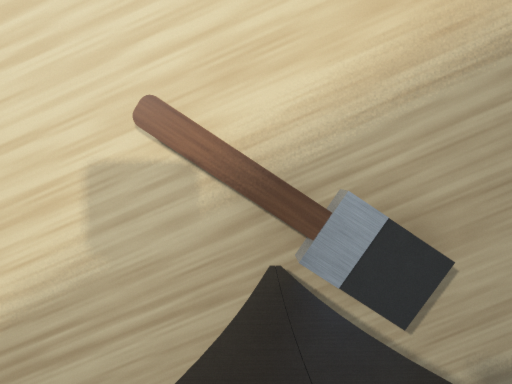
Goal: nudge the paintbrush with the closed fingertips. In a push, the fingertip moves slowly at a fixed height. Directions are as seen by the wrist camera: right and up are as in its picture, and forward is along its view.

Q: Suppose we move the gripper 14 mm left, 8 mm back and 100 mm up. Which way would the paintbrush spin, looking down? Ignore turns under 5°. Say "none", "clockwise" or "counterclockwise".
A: clockwise

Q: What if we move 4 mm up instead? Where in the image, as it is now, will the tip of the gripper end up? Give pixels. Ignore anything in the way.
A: (274, 269)
